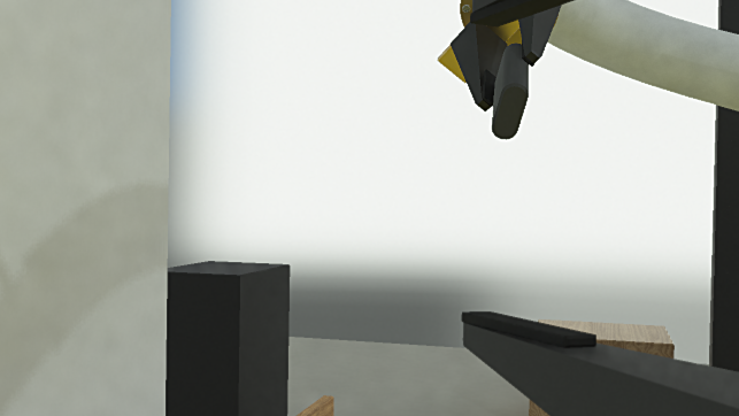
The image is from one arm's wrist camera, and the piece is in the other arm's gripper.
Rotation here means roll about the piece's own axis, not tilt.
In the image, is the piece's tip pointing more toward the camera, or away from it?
Toward

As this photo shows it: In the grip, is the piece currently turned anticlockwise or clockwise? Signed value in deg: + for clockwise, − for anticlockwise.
-28

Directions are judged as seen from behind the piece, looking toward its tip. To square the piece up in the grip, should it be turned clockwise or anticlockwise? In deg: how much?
Anticlockwise, 28°

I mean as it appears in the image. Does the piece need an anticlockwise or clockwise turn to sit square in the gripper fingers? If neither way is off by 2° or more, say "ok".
Clockwise
